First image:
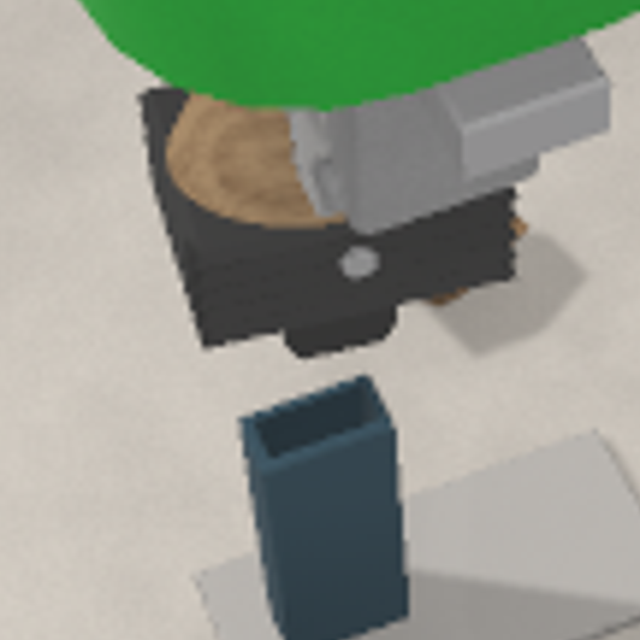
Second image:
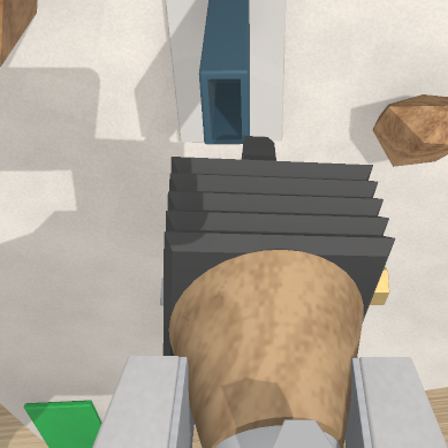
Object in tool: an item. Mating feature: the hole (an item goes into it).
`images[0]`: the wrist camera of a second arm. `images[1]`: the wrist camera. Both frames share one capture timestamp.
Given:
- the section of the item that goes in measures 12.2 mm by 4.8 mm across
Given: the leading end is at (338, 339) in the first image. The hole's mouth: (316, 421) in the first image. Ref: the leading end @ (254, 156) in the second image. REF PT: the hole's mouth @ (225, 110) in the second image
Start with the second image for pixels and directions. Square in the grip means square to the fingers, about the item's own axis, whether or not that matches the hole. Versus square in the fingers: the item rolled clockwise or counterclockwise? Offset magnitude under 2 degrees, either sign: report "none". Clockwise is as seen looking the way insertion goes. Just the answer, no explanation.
Clockwise
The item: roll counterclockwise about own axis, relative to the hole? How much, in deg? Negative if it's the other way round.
-6
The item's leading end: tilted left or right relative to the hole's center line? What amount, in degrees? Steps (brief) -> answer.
Leading end at (254, 156)
30 mm back along its center line: (265, 319)
If it were straight, that would be at (255, 314)
The difference has a component of 9.8 px right
At about 8.01 px/mm, that's 9.8 / 8.01 = 1.2 mm
Its rear end leans asin(1.2 / 30) = 2° that way, so its leading end points left
=> Left, 2 degrees
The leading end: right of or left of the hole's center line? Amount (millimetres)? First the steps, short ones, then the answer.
Leading end at (254, 156), hole at (225, 110)
Gap along the axis ≈ 6.5 mm
Pushed straight in, it lands at (253, 132)
Its miss has a component of 28.7 px right
Scale that way ≈ 5.78 px/mm
Offset = 28.7 / 5.78 = 5.0 mm
=> Right, 5.0 mm
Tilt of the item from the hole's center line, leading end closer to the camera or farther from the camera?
Closer
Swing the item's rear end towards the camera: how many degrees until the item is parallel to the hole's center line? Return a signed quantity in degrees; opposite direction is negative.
2
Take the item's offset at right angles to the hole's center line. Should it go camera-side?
Yes.
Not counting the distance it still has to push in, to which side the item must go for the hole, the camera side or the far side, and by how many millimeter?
To the camera side, 4.6 mm.
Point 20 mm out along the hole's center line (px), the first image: (302, 309)
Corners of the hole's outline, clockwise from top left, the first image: (252, 421), (361, 383), (380, 420), (269, 459)
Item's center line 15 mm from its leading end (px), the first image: (331, 247)
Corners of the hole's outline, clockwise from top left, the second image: (207, 79), (240, 78), (242, 139), (211, 139)
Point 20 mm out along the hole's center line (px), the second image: (220, 193)
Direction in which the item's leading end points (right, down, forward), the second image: [-0.06, -0.62, 0.78]
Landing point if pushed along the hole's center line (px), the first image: (341, 374)
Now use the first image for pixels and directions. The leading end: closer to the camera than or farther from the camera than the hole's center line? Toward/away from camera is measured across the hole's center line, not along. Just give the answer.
Farther
